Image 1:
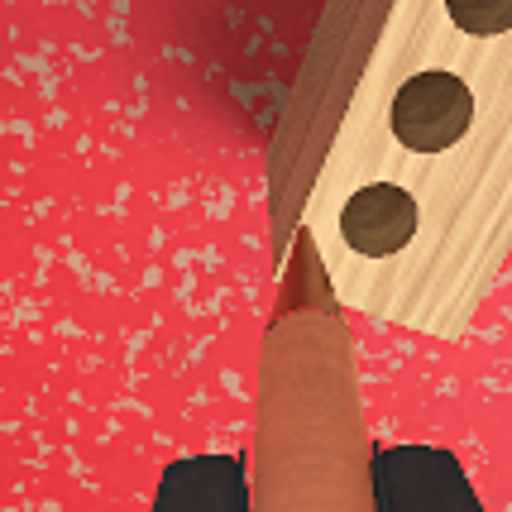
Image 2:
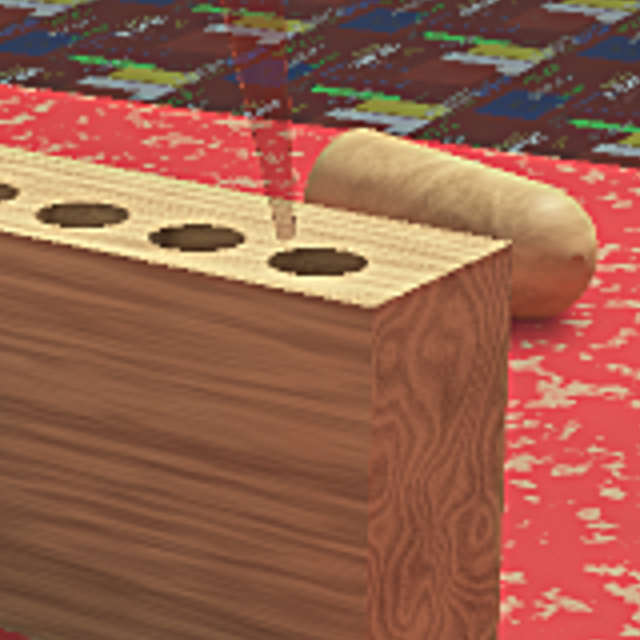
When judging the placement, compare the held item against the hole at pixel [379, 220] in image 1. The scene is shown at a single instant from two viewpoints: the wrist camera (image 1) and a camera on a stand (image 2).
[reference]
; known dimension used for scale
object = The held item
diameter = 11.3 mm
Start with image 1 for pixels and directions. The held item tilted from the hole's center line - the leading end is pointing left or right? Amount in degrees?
1° right
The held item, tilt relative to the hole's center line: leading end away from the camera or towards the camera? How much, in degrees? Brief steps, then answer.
If it were straight, the held item would be seen about 25° from end-on
It's seen about 16° from end-on
Its rear end leans 25 - 16 = 9° towards the camera, so its leading end points away from the camera
=> 9° away
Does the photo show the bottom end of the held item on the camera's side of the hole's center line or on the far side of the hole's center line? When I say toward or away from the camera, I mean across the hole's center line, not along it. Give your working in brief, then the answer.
Image 1: leading end at (303, 231), hole at (379, 220)
Image 2: leading end at (286, 238), hole at (317, 262)
Let g be the gap along the axis, d the offset away from image 1's camera, and s the offset to the right in image 1
s ≈ -11.8 mm
In image 1 it looks -1.6 mm out along the axis: 0.42 g + 0.91 d + 0.07 s = -1.6
In image 2 it looks 2.8 mm out along the axis: 0.96 g + 0.29 s = 2.8
Solving: g = 6.5 mm, d = -3.8 mm
=> camera's side
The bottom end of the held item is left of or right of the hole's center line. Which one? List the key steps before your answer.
Leading end at (303, 231), hole at (379, 220)
Gap along the axis ≈ 6.5 mm
Pushed straight in, it lands at (301, 214)
Its miss has a component of 75.1 px left
Scale that way ≈ 6.35 px/mm
Offset = 75.1 / 6.35 = 11.8 mm
=> left
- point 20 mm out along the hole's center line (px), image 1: (392, 277)
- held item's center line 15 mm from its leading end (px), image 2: (269, 119)
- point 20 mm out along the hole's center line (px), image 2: (320, 106)
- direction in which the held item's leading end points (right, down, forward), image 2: [0.14, 0.93, 0.33]
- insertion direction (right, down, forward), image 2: [-0.01, 0.95, 0.33]
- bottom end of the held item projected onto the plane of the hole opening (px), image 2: (286, 289)
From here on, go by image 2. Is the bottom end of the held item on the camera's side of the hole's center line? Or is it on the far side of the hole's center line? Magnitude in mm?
11.9 mm to the camera's side
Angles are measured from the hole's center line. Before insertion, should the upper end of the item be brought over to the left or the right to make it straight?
right
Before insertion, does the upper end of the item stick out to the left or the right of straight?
left
